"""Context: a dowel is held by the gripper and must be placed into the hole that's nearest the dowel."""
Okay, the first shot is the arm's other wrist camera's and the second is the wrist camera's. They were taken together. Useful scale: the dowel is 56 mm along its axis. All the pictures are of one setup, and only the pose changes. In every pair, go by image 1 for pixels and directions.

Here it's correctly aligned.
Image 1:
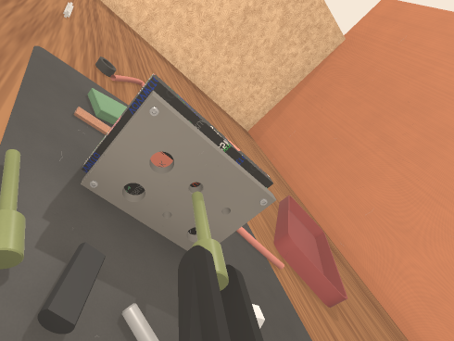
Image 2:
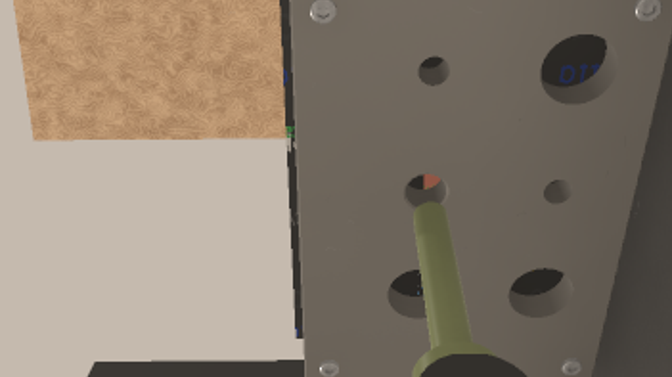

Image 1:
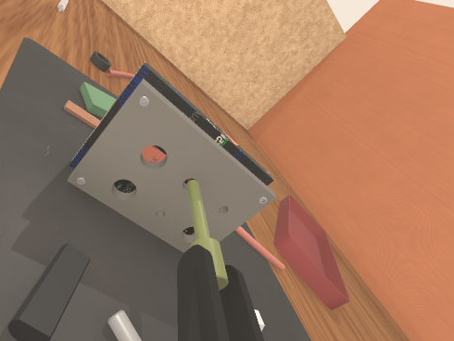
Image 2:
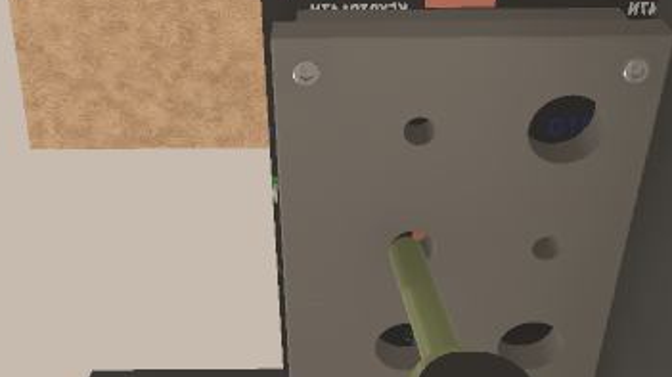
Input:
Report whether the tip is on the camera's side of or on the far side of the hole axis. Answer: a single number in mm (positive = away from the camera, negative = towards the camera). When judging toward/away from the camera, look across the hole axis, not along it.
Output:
-1

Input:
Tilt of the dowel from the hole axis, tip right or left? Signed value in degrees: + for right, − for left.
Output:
-1

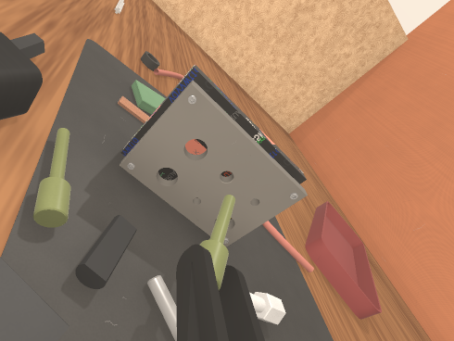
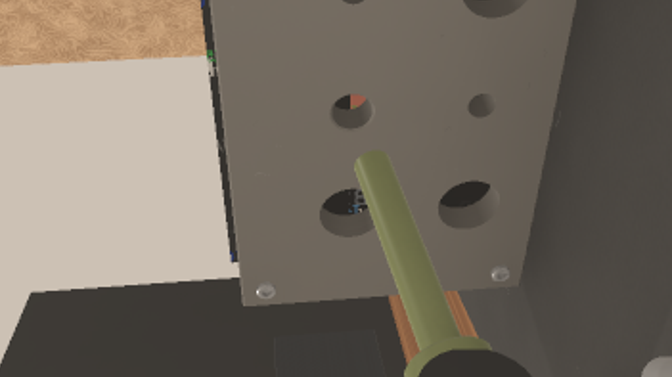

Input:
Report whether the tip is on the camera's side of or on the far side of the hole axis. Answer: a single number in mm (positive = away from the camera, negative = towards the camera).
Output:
3

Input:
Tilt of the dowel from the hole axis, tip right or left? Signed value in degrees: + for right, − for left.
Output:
12

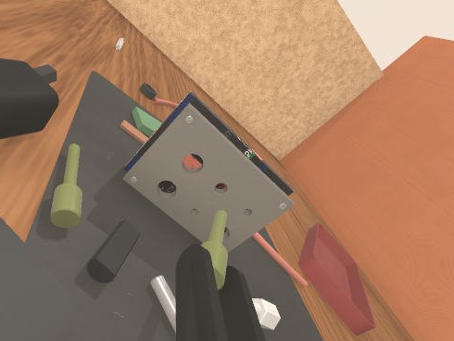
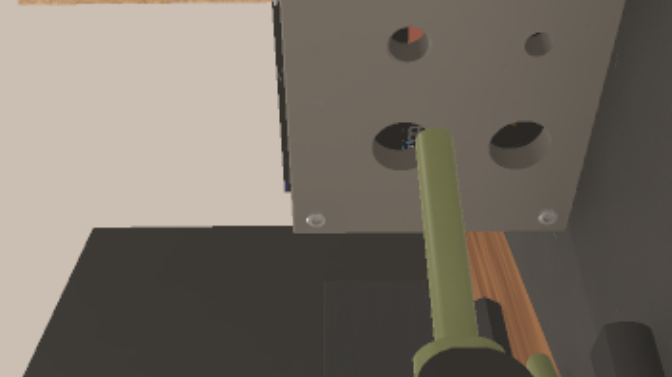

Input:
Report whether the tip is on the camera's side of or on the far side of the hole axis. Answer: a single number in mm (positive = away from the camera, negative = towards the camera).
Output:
1

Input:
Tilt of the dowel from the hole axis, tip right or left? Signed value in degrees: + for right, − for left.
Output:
7
